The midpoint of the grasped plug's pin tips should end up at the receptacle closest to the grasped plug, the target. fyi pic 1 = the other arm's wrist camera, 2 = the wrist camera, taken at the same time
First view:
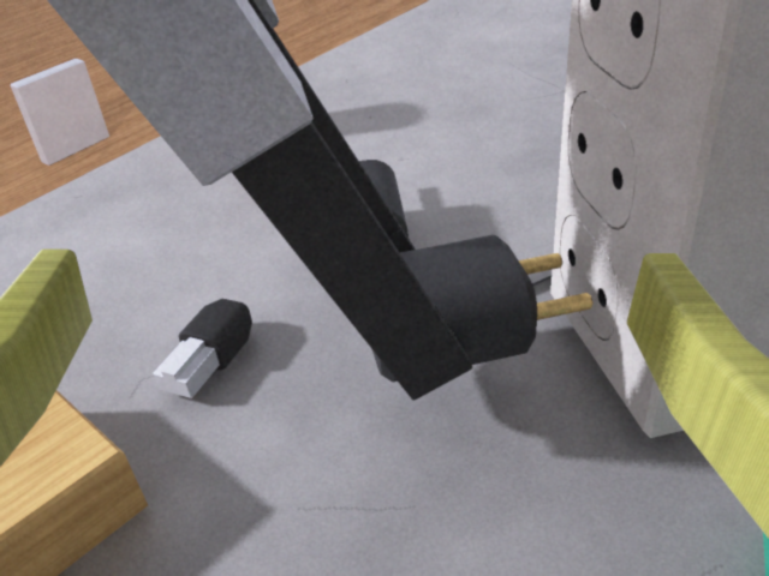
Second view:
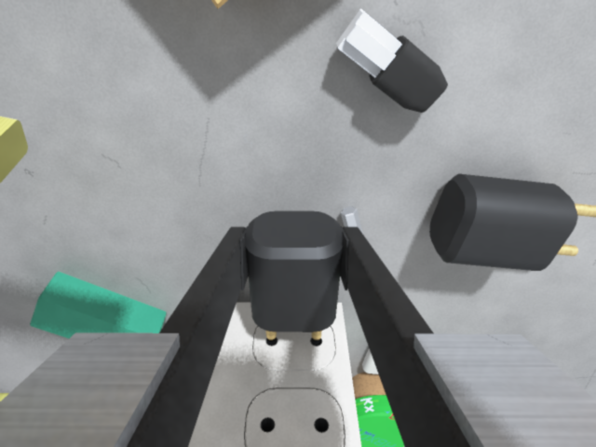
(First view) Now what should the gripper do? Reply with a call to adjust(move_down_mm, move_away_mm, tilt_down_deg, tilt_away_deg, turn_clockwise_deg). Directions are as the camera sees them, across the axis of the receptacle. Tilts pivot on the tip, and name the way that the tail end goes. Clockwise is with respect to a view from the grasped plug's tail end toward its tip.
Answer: adjust(-0.1, 0.1, 0, 0, 0)
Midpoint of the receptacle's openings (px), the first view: [586, 276]
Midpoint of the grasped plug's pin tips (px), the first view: [574, 279]
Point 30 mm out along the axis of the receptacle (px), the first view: [480, 298]
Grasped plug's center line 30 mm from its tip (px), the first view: [467, 301]
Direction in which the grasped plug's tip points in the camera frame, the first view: [0.97, -0.20, 0.12]
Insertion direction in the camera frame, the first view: [0.97, -0.20, 0.12]
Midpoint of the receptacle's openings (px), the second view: [294, 341]
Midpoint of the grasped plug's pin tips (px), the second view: [293, 335]
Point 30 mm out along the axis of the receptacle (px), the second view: [294, 291]
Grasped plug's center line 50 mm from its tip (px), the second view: [294, 244]
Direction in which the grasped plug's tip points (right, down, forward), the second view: [0.01, 0.81, 0.59]
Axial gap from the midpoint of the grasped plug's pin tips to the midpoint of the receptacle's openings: 0.3 cm
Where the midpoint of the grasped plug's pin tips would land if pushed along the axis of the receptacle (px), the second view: [293, 341]
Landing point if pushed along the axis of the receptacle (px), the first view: [586, 277]
